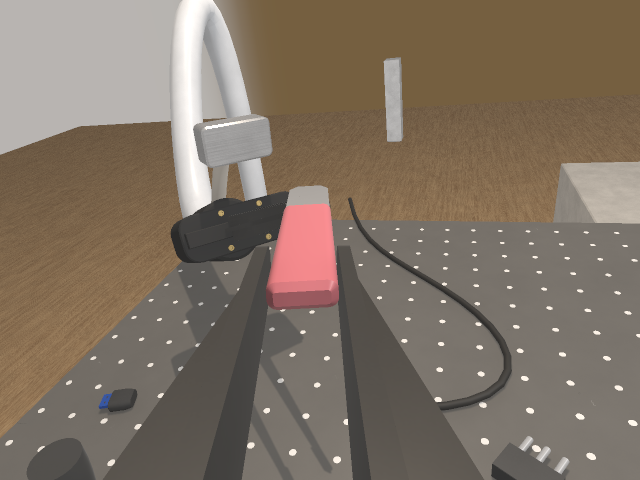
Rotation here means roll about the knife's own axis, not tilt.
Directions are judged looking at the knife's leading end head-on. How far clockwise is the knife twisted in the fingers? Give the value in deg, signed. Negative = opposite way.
+3.0
